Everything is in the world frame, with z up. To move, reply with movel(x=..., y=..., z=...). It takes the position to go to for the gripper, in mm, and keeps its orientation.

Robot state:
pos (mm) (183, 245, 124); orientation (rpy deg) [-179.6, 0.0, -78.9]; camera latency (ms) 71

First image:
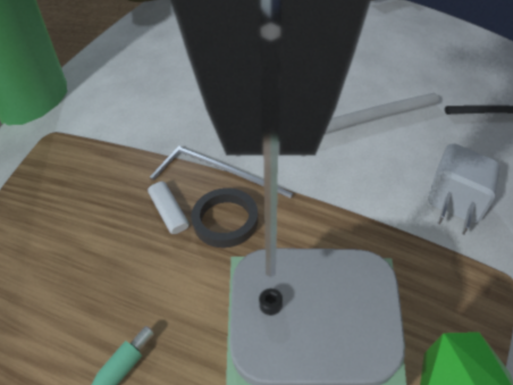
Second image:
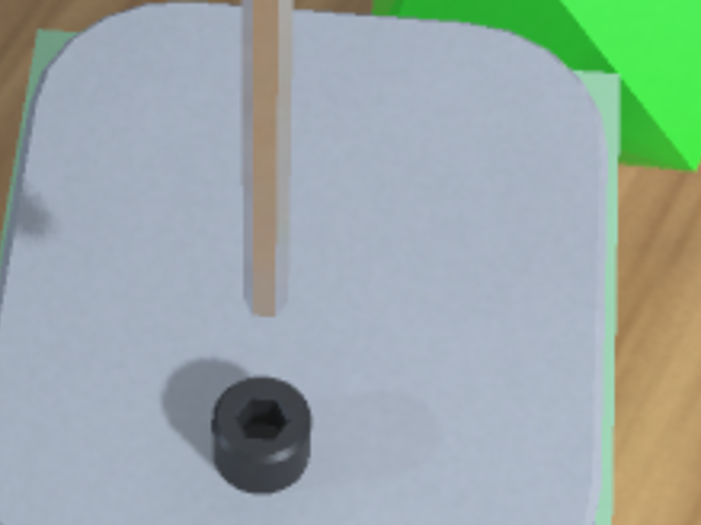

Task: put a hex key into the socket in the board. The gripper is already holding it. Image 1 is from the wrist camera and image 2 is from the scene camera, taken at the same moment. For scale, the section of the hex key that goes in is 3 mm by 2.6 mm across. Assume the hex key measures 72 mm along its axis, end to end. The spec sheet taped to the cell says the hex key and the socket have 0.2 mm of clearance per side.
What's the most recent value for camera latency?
71 ms

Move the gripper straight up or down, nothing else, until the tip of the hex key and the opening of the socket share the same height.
movel(x=183, y=245, z=109)

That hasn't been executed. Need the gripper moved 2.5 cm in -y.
movel(x=183, y=220, z=124)
